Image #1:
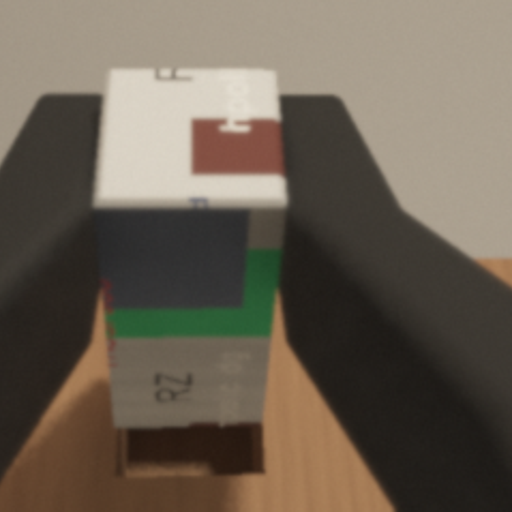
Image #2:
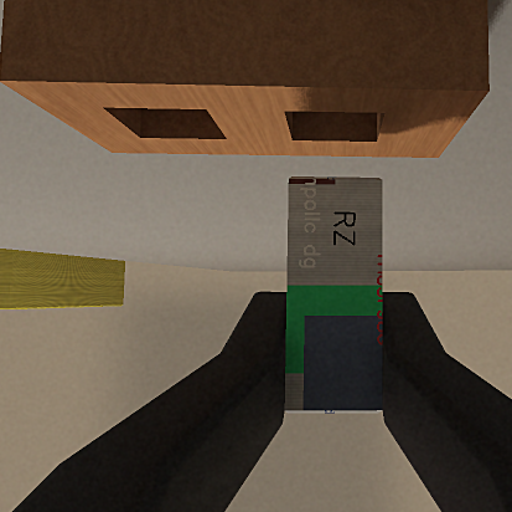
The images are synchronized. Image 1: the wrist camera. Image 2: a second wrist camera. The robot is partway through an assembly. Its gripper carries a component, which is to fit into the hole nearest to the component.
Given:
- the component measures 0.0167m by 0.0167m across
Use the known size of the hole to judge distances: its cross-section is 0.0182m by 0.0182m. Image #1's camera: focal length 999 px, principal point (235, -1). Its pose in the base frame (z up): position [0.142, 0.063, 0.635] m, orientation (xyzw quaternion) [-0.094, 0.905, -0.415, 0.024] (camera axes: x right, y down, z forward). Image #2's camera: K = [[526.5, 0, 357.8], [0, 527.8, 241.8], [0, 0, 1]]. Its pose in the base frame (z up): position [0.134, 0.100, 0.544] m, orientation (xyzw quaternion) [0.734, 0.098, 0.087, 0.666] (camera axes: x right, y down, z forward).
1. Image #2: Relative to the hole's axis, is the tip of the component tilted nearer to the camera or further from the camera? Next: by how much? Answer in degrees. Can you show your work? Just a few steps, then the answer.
If it were straight, the component would be seen about 78° from end-on
It's seen about 78° from end-on
Its tail end leans 78 - 78 = 0°
Answer: 0°
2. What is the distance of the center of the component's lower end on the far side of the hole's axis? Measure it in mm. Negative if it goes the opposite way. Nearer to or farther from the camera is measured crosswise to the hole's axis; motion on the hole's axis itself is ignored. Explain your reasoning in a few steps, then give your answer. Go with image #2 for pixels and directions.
Image #2: tip at (335, 185), hole at (334, 127)
Image #1: tip at (189, 360), hole at (190, 403)
Let g be the gap along the axis, d the offset away from image #2's camera, and s the offset to the right in image #2
s ≈ 0.3 mm
In image #2 it looks 11.0 mm out along the axis: 0.95 g + 0.31 d = 11.0
In image #1 it looks 4.8 mm out along the axis: 0.45 g + 0.89 d = 4.8
Solving: g = 11.8 mm, d = -0.6 mm
Answer: -0.6
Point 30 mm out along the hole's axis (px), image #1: (192, 267)
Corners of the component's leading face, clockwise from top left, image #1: (127, 302), (251, 302), (257, 423), (119, 424)
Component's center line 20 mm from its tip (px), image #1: (189, 262)
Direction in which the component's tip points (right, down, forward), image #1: [-0.03, 0.75, 0.65]
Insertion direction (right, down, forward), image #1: [-0.03, 0.75, 0.65]
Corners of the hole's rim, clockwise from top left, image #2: (284, 111), (385, 112), (377, 141), (292, 140)
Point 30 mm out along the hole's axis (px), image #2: (333, 280)
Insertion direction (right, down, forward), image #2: [0.00, -1.00, 0.10]
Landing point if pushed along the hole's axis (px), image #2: (336, 126)
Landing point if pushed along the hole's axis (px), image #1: (188, 408)
